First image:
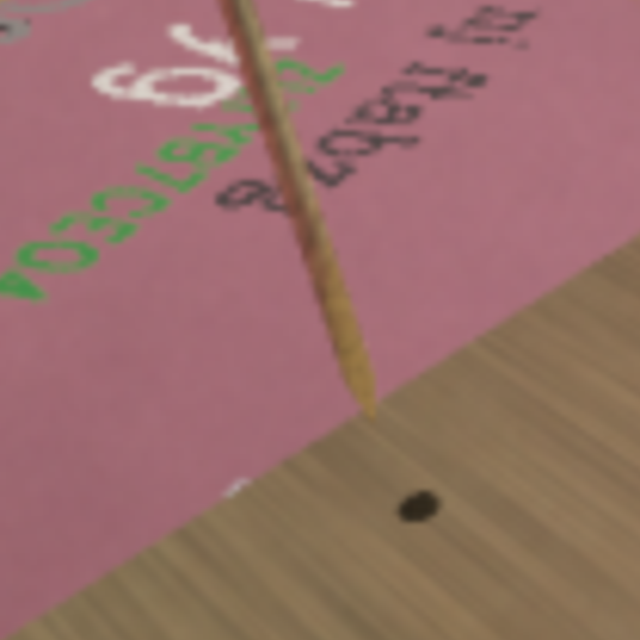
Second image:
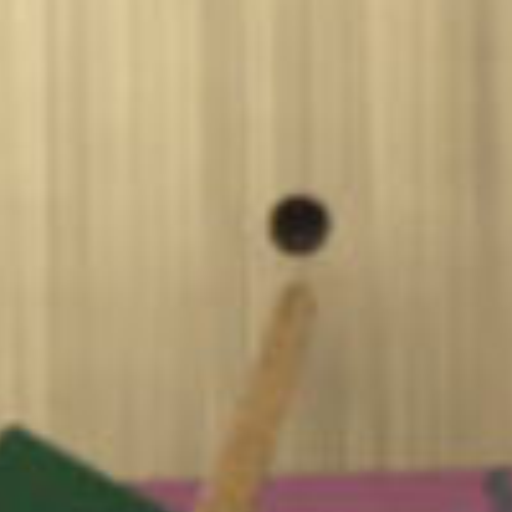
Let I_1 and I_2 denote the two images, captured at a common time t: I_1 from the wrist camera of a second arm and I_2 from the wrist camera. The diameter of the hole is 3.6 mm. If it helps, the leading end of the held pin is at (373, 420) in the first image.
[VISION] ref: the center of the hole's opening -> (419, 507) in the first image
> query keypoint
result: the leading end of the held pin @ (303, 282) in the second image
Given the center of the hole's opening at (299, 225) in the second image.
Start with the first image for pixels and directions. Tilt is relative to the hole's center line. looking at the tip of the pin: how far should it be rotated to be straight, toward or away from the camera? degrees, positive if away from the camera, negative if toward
+14°
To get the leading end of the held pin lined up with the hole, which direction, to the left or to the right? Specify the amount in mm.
Right, 1.3 mm
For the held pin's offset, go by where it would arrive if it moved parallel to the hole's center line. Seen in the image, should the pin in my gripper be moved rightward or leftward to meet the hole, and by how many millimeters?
Rightward, 1.3 mm
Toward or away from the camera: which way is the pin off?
Away from the camera
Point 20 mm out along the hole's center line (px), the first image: (352, 307)
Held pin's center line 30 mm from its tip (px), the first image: (253, 54)
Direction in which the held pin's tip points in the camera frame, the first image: [0.33, 0.85, 0.42]
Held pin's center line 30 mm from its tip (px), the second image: (229, 495)
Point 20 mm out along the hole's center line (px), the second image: (292, 254)
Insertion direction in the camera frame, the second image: [-0.14, 0.00, 0.99]
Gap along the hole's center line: 7.9 mm
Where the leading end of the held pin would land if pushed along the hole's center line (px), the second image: (305, 269)
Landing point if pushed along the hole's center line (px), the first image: (398, 495)
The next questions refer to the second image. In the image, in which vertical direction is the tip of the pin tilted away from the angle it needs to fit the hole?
Up
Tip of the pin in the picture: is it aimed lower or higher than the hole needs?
higher
